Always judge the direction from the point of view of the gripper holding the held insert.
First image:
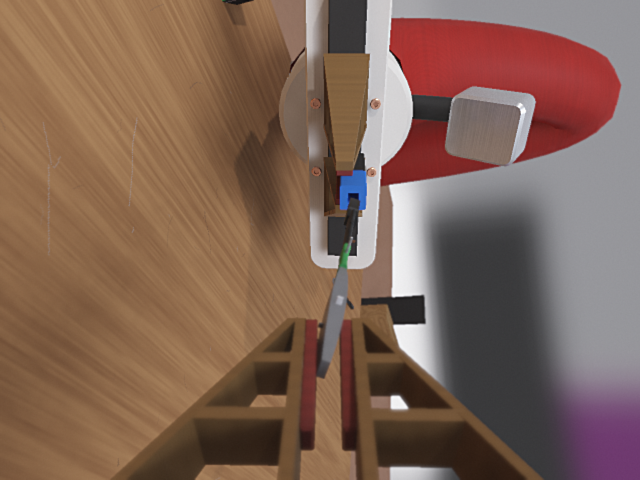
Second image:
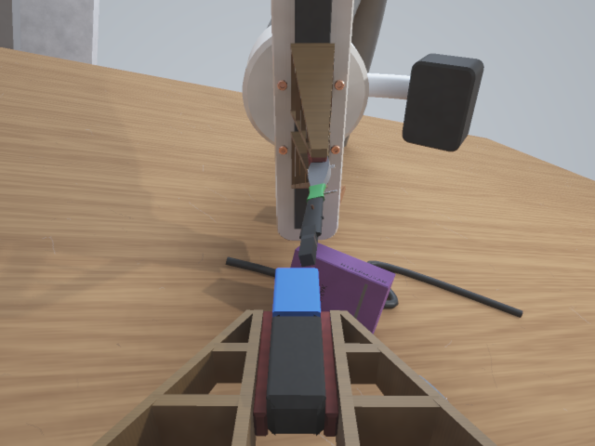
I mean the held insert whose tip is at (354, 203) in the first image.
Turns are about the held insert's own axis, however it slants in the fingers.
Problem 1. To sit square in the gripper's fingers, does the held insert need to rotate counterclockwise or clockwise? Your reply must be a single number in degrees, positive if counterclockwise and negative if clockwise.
+16
